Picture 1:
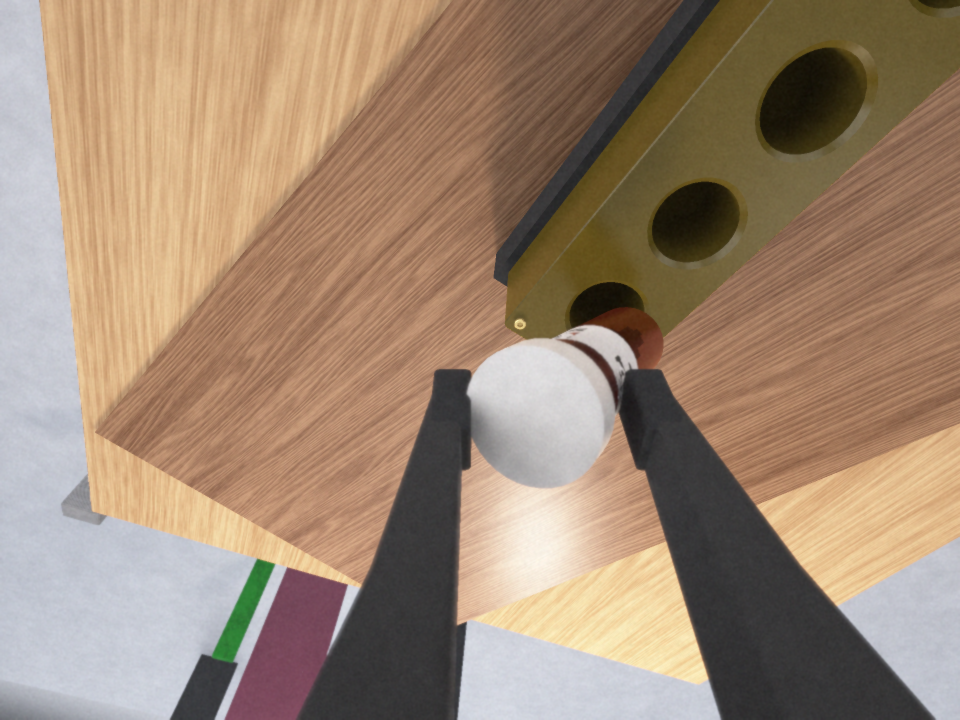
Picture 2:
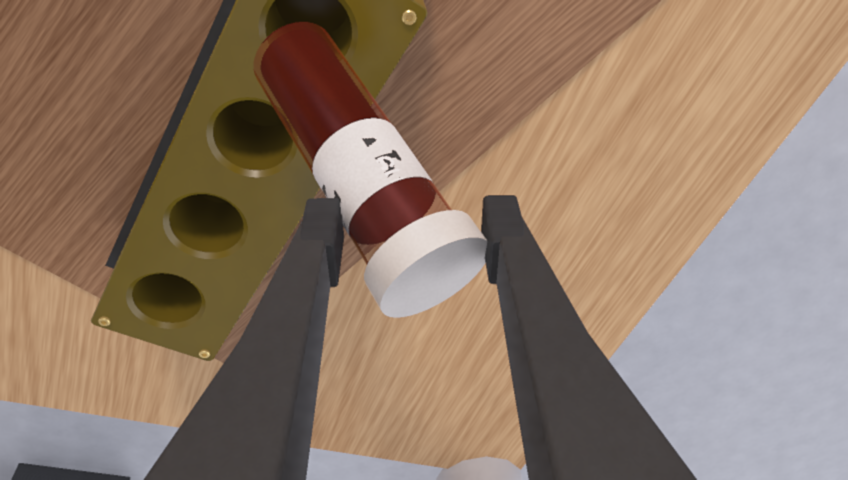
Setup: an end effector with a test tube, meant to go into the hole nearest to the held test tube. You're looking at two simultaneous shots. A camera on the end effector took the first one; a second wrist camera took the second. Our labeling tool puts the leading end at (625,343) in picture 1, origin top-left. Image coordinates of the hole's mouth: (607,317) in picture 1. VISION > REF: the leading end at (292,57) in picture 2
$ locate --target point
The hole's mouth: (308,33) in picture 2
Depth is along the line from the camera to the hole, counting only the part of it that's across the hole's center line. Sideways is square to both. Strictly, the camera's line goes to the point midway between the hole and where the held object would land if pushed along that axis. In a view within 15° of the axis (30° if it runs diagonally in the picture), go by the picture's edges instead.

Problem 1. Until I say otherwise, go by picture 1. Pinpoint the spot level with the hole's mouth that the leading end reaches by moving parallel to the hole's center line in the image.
(618,316)

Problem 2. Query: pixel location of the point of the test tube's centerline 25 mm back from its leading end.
(608,356)

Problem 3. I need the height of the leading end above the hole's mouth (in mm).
19.7 mm

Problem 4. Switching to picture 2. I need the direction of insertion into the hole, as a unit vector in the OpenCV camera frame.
[-0.10, -0.60, 0.79]

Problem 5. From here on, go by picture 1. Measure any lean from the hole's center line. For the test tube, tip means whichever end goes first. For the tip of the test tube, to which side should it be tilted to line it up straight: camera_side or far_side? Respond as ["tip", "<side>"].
["tip", "camera_side"]

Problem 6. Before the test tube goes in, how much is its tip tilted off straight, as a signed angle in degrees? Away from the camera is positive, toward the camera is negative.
+28°

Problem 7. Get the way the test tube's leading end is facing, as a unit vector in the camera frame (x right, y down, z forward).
[0.47, -0.22, 0.85]

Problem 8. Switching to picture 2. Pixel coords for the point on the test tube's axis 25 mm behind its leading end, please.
(325,107)

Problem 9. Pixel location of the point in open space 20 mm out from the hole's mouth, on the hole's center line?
(306,54)

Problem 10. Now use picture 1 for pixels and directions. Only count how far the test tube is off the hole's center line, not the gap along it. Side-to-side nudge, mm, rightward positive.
-4.5 mm

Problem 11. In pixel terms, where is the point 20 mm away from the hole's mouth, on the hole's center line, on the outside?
(613,345)

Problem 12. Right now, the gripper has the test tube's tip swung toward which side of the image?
Right

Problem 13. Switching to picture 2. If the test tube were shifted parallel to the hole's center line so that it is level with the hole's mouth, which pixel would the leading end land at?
(296,36)

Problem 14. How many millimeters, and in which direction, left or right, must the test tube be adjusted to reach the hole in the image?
4.1 mm, right
